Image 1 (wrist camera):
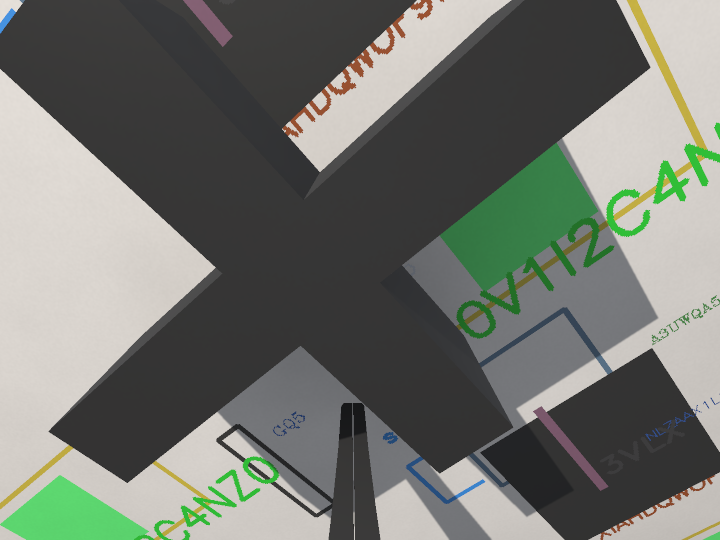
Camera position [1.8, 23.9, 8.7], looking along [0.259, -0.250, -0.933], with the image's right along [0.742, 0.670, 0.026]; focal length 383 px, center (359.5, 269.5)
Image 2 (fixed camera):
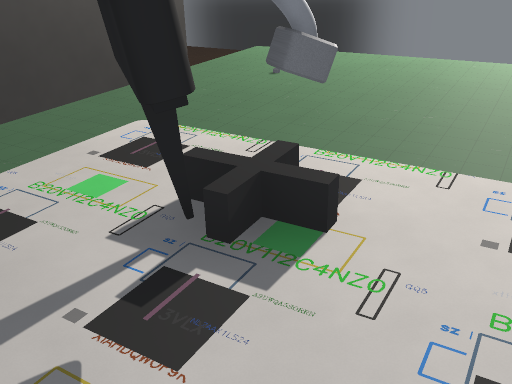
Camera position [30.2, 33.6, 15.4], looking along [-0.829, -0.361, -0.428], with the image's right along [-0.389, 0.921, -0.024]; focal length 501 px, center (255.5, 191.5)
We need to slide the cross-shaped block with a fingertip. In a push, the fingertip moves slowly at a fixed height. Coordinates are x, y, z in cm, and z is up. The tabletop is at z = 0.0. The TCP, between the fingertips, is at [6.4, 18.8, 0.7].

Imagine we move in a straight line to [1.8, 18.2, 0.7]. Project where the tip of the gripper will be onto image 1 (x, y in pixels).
[186, 315]

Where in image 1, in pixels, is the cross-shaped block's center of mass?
[311, 246]

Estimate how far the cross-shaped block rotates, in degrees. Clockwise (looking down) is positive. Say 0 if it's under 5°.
16

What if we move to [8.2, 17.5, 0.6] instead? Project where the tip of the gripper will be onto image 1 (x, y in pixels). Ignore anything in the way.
[369, 464]

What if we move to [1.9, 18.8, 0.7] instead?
[206, 305]
